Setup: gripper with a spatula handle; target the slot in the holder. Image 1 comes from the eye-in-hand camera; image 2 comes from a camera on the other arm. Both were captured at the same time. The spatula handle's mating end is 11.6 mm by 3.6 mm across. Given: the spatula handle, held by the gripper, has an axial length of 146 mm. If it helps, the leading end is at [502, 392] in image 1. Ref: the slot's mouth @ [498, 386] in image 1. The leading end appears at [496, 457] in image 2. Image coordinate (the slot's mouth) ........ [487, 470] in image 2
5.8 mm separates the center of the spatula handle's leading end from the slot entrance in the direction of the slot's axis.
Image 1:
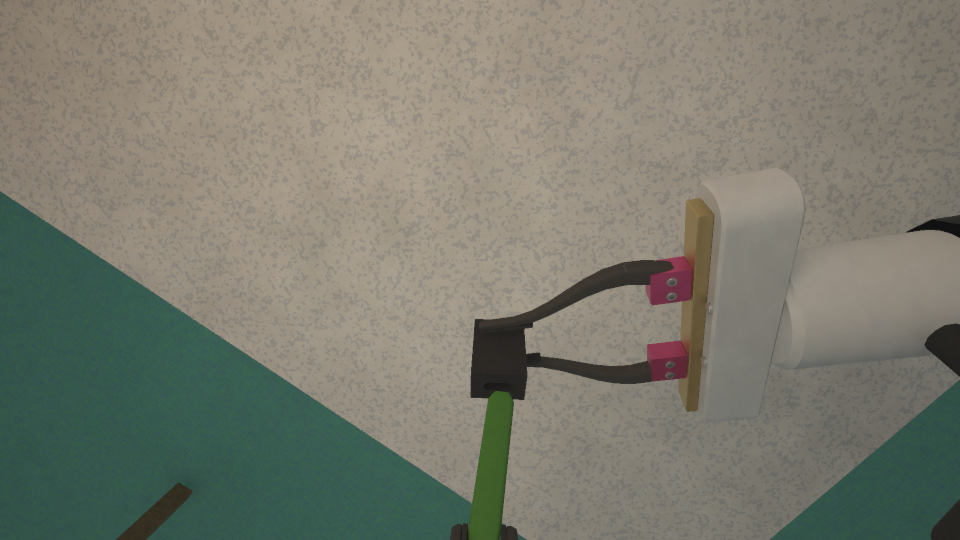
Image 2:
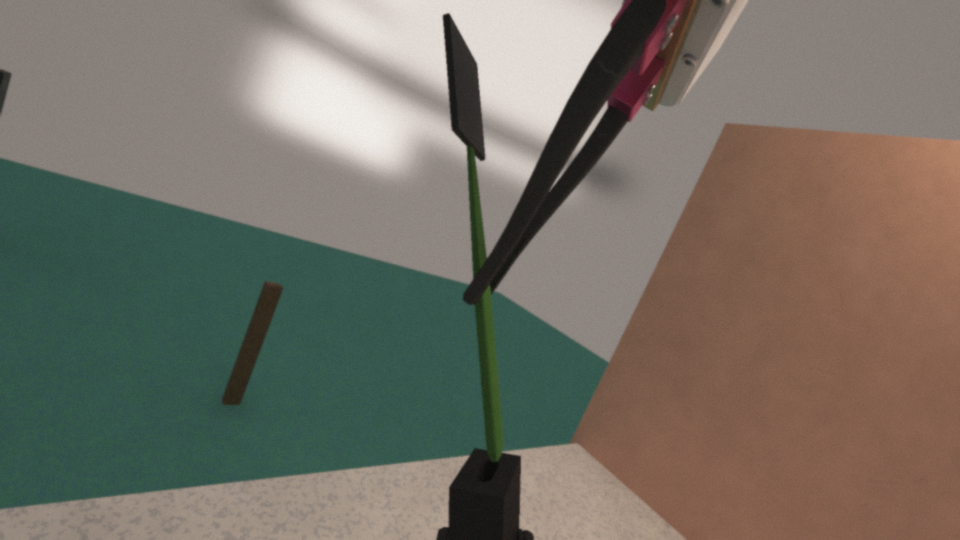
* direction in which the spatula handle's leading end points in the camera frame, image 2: [0.08, 0.99, -0.08]
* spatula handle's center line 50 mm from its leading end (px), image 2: [483, 306]
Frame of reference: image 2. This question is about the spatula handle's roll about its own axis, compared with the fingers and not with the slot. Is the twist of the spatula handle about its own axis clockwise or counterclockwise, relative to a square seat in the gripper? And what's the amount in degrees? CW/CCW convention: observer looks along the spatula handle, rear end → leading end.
0 degrees
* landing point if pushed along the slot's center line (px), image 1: [502, 382]
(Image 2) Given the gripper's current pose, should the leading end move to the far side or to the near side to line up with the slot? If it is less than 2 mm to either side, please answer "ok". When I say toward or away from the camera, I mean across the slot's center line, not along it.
far side
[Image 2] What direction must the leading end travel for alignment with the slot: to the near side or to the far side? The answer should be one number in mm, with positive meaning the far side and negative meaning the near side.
2.4
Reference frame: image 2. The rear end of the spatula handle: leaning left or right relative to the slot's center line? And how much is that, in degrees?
left, 6 degrees
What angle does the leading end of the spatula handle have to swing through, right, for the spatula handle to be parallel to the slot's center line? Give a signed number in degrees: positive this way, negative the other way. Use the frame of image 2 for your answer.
-6
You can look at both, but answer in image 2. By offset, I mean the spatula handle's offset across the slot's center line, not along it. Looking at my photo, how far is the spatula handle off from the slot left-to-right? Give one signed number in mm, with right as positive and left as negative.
+2.8 mm
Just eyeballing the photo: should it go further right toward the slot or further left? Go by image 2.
It should go further left.
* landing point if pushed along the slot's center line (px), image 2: [496, 474]
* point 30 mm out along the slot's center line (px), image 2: [489, 383]
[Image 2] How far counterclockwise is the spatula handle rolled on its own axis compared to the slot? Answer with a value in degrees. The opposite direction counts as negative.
1
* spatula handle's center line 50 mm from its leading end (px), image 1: [485, 518]
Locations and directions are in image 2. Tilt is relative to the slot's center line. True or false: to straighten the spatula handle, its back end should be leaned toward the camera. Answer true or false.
true
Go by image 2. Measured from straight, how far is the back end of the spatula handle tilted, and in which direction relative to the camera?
8°, away from the camera
